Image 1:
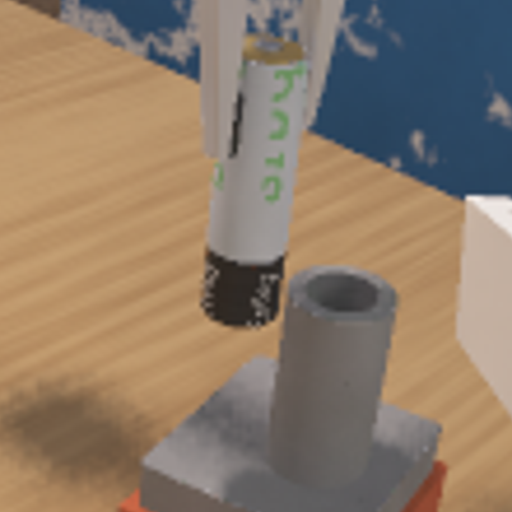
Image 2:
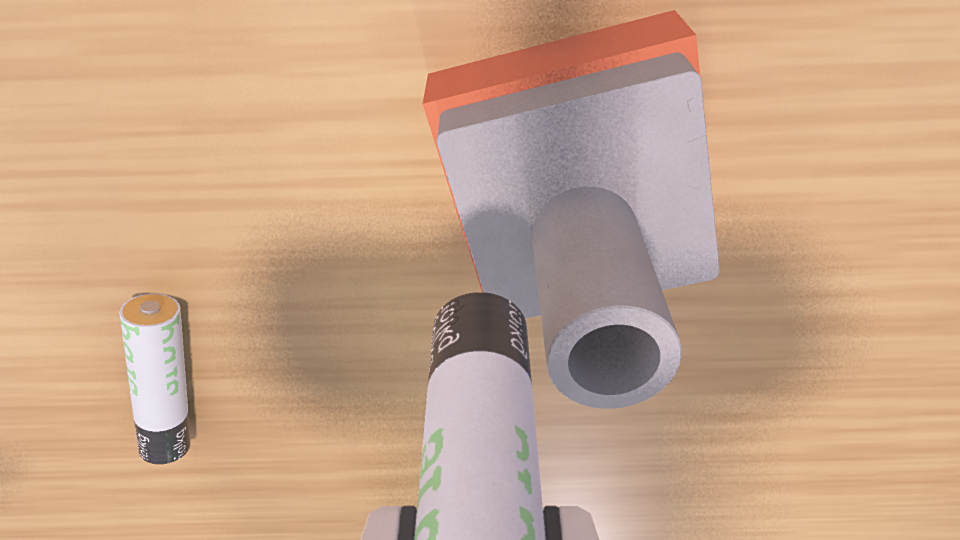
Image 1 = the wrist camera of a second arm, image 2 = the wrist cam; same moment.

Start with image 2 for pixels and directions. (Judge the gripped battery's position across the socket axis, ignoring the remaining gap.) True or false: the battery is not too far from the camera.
True
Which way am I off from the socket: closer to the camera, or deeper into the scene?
Closer to the camera.
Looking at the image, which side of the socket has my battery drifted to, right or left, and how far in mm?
Left, 26 mm
